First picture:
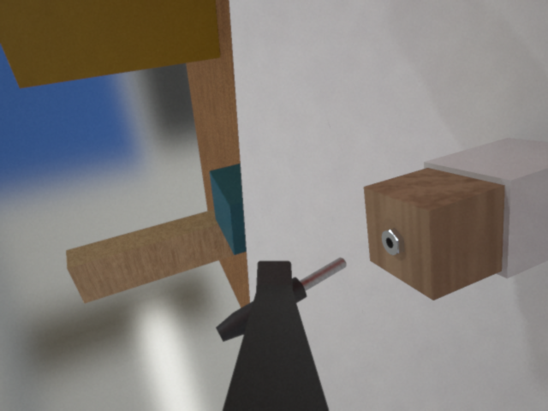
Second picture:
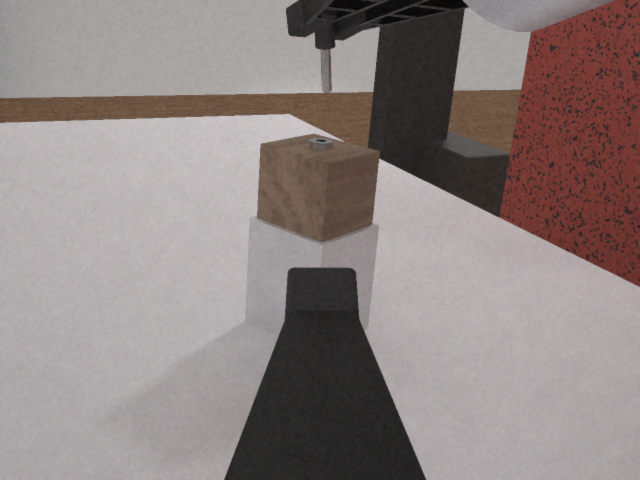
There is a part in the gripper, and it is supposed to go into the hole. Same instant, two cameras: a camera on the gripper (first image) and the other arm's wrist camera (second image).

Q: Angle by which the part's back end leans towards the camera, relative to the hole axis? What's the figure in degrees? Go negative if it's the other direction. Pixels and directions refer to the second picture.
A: 9
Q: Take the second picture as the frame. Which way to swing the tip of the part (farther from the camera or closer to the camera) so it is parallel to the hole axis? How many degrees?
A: 9° closer
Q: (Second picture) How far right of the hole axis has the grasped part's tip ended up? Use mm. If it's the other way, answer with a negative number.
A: 0.7
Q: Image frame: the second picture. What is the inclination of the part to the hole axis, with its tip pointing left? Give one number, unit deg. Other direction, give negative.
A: -6
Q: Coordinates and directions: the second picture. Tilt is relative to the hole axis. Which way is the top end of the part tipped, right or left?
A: It's tipped left.
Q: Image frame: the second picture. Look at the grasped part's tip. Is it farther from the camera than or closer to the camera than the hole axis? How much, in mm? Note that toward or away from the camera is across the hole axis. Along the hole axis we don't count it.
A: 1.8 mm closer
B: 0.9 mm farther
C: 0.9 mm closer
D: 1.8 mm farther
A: C
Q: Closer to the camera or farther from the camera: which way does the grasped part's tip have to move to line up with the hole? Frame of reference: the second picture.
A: farther
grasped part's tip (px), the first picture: (344, 261)
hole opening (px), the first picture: (389, 242)
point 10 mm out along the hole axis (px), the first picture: (366, 251)
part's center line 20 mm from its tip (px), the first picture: (295, 290)
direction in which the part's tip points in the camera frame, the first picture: [0.86, -0.44, 0.26]
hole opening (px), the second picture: (321, 140)
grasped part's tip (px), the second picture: (326, 91)
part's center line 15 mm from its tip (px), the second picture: (325, 54)
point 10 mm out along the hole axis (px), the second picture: (323, 116)
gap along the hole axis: 20.2 mm
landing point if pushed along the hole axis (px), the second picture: (323, 141)
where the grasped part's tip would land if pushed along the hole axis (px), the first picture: (391, 244)
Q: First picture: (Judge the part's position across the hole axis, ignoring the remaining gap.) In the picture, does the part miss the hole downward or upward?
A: It misses downward in the picture.
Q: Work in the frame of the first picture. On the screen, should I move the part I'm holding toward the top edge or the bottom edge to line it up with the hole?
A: top
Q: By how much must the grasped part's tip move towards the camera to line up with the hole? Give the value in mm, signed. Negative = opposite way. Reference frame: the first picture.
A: -0.8
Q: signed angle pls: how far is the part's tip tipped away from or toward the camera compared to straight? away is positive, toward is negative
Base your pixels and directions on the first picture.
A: -5°
